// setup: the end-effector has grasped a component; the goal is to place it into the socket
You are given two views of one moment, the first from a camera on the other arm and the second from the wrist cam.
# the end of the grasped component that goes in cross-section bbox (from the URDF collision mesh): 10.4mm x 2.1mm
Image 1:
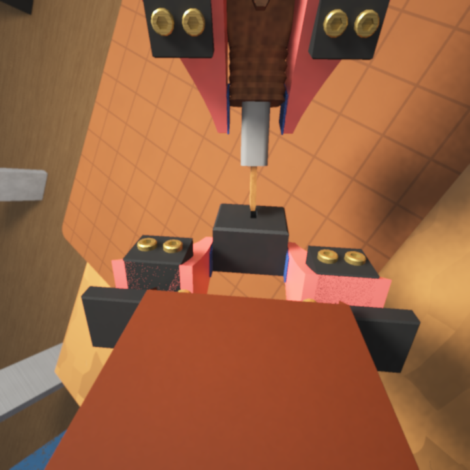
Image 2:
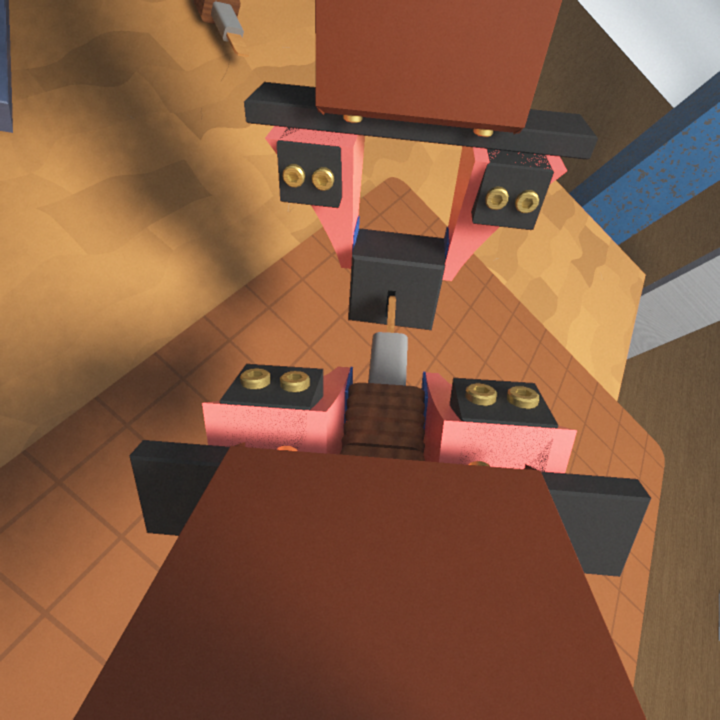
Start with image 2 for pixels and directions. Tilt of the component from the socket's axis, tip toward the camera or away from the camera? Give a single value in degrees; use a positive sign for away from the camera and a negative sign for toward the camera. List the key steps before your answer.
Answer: Tip at [392, 305]
50 mm back along its center line: [383, 439]
If it were straight, that would be at [380, 416]
The difference has a component of 25.6 px away from the camera
At about 2.58 px/mm, that's 25.6 / 2.58 = 9.9 mm
Its tail end leans asin(9.9 / 50) = 11° that way, so its tip points toward the camera
Answer: -11
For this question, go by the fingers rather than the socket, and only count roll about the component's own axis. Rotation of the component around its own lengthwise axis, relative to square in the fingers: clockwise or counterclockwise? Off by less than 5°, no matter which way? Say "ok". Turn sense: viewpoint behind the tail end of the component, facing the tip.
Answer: ok
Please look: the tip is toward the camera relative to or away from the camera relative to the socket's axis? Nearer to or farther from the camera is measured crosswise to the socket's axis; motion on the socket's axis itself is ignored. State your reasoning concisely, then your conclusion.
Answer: Image 2: tip at [392, 305], socket at [390, 304]
Image 1: tip at [252, 208], socket at [253, 212]
Let g be the gap along the axis, d the offset away from image 2's camera, and s the offset to the right in image 2
s ≈ 0.7 mm
In image 2 it looks 0.2 mm out along the axis: 0.55 g + 0.83 d = 0.2
In image 1 it looks 1.7 mm out along the axis: 0.91 g + 0.42 d - 0.01 s = 1.7
Solving: g = 2.5 mm, d = -1.4 mm
Answer: toward
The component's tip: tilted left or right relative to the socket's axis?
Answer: left
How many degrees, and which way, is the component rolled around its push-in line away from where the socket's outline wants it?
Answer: 3° counterclockwise.
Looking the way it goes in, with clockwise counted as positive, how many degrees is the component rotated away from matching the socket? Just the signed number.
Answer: -3
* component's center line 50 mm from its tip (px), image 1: [256, 78]
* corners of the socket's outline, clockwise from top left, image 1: [251, 207], [256, 207], [256, 218], [250, 218]
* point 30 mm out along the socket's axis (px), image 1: [258, 142]
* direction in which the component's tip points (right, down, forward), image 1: [-0.01, 0.95, 0.31]
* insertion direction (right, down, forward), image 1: [-0.03, 0.87, 0.49]
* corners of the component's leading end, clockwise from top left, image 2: [390, 296], [395, 296], [394, 313], [389, 313]
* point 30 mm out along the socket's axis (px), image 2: [383, 361]
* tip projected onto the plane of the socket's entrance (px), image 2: [392, 300]
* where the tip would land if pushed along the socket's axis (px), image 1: [252, 214]
